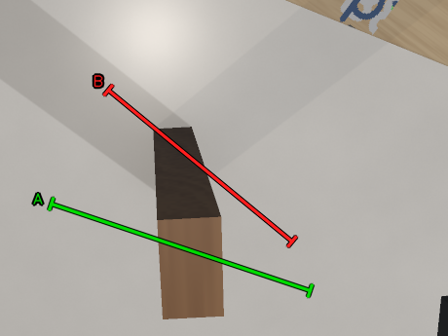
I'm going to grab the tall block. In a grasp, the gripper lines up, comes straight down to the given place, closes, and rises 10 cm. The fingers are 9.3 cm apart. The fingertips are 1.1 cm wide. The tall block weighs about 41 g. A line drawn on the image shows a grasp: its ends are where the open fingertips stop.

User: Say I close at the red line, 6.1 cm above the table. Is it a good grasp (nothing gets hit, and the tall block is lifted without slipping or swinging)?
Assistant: No.
